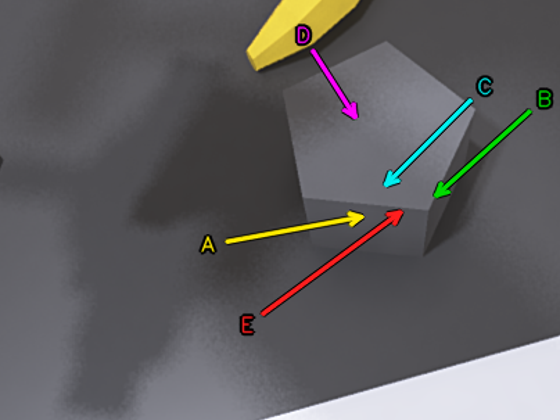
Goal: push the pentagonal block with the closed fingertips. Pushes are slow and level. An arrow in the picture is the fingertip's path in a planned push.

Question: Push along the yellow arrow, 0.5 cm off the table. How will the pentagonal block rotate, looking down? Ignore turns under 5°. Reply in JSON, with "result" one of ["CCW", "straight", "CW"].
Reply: {"result": "CCW"}
